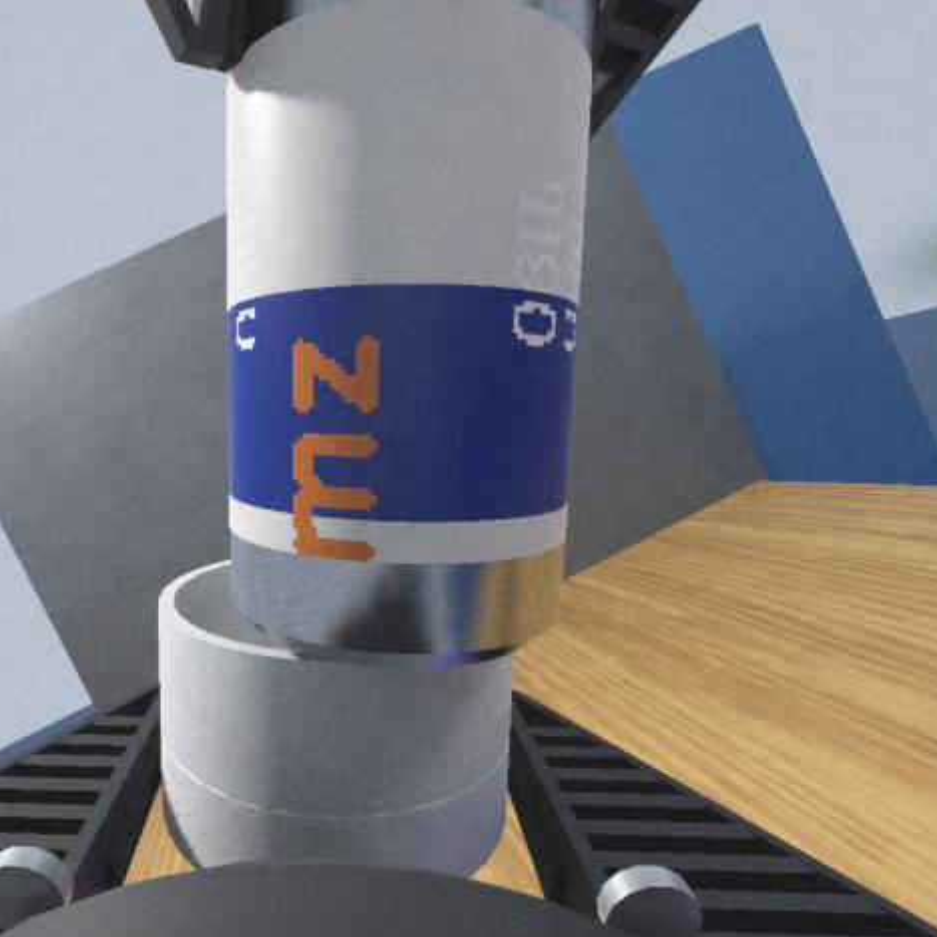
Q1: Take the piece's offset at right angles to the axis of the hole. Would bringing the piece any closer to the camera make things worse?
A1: Yes
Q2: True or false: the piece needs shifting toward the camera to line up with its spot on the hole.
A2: False
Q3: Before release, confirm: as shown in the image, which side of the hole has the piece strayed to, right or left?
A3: Right
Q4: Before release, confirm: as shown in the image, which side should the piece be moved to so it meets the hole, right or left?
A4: Left
